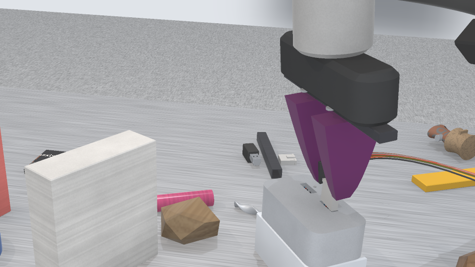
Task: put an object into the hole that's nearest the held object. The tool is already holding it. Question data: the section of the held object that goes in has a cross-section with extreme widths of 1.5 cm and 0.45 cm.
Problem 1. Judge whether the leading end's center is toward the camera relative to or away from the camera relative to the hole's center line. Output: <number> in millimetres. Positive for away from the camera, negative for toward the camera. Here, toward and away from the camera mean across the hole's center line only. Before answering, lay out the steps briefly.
Leading end at [328, 205], hole at [328, 205]
Gap along the axis ≈ 0.4 mm
Pushed straight in, it lands at [328, 205]
Its miss has a component of 0.1 px away from the camera
Scale that way ≈ 0.74 px/mm
Offset = 0.1 / 0.74 = 0.1 mm
Final answer: 0.1
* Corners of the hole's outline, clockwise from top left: [319, 201], [325, 199], [338, 210], [331, 212]
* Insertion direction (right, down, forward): [-0.04, 0.93, 0.38]
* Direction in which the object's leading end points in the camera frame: [-0.06, 0.91, 0.41]
